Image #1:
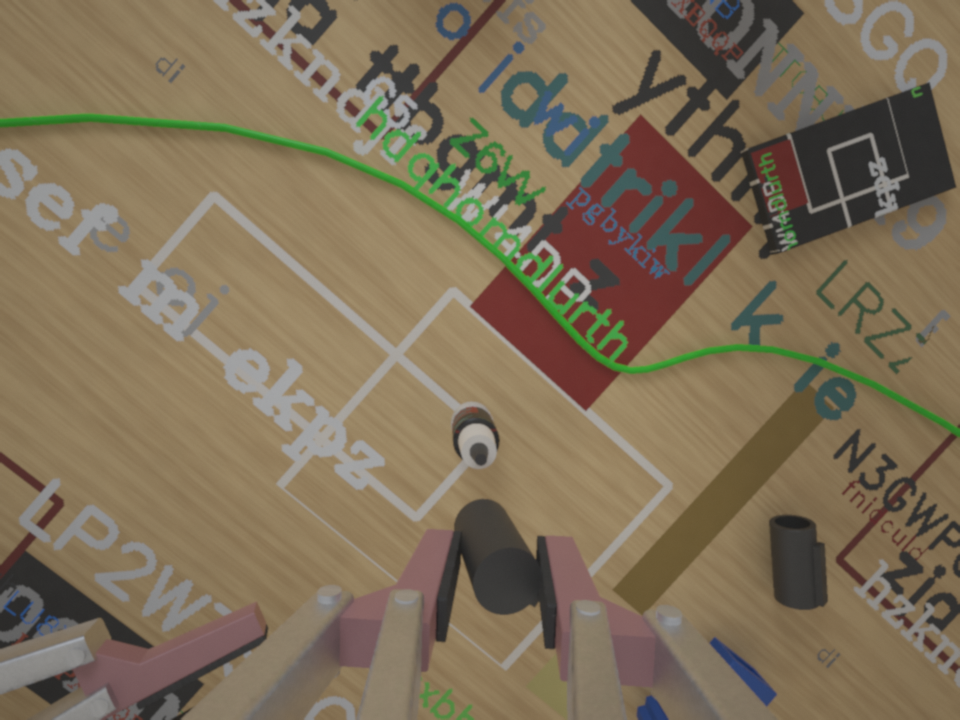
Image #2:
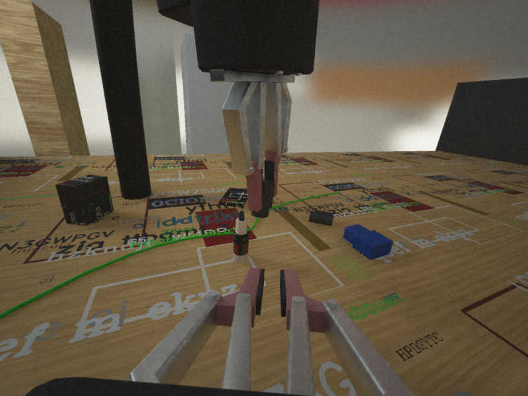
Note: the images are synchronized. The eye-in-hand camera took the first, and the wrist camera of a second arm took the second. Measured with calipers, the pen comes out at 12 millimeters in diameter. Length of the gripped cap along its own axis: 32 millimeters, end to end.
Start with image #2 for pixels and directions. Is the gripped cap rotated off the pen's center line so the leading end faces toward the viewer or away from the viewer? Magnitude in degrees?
6 deg toward

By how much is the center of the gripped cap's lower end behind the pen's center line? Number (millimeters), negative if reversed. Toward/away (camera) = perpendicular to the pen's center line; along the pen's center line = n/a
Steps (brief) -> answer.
Image #2: leading end at (259, 214), pen at (241, 211)
Image #1: leading end at (481, 525), pen at (480, 459)
Let g be the gap along the axis, d the offset away from image #2's camera, and s the offset to the right in image #2
s ≈ 17.2 mm
In image #2 it looks -3.0 mm out along the axis: 0.91 g + 0.42 d - 0.02 s = -3.0
In image #1 it looks -4.4 mm across the axis (right is positive): 0.97 d + 0.24 s = -4.4
Solving: g = 1.1 mm, d = -8.8 mm
=> -8.8

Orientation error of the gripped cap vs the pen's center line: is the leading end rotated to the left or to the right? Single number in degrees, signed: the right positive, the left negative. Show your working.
Leading end at (259, 214)
30 mm back along its center line: (263, 183)
If it were straight, that would be at (261, 184)
The difference has a component of 2.4 px to the right
At about 1.11 px/mm, that's 2.4 / 1.11 = 2.2 mm
Its rear end leans asin(2.2 / 30) = 4° that way, so its leading end points to the left
=> -4
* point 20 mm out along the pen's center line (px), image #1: (486, 481)
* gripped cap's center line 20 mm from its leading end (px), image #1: (496, 557)
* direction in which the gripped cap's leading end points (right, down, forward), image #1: [-0.18, -0.11, 0.98]
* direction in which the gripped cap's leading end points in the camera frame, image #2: [-0.13, 0.96, 0.26]
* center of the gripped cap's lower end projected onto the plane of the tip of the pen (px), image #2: (259, 216)
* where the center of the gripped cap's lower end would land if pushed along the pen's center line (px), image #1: (481, 524)
